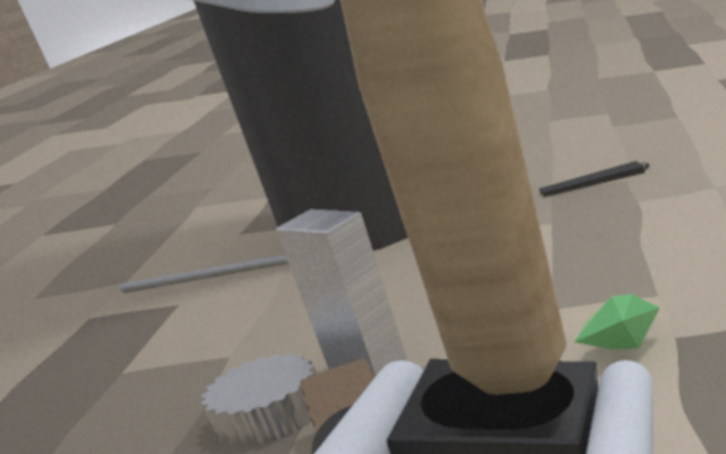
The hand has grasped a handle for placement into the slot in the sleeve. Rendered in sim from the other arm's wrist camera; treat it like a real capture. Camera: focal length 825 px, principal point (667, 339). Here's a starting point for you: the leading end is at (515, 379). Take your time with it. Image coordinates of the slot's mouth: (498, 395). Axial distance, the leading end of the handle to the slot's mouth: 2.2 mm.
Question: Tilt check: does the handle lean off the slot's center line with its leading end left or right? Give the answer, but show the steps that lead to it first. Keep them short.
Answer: Leading end at (515, 379)
30 mm back along its center line: (448, 138)
If it were straight, that would be at (485, 134)
The difference has a component of 36.7 px left
At about 10.11 px/mm, that's 36.7 / 10.11 = 3.6 mm
Its back end leans asin(3.6 / 30) = 7° that way, so its leading end points right
So: Right
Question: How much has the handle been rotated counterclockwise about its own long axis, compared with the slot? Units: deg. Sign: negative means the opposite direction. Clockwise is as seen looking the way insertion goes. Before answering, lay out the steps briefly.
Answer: Across its leading end, its midline runs from (481, 382) to (549, 376)
Matched to the slot, that would run from (482, 382) to (549, 376)
So it's rolled about 1° counterclockwise
So: 1
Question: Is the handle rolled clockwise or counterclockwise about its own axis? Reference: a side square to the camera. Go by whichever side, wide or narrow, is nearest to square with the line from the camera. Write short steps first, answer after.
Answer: Across its leading end, its midline runs from (481, 382) to (549, 376)
Square to the camera, that would run from (481, 389) to (549, 370)
So it's rolled about 19° clockwise
So: Clockwise
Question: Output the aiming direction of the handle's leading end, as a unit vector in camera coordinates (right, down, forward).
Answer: [0.13, 0.84, 0.53]
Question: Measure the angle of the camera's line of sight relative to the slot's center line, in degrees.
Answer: 56°
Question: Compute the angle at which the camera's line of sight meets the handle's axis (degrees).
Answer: 57°
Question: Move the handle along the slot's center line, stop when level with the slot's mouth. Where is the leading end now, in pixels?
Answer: (517, 394)
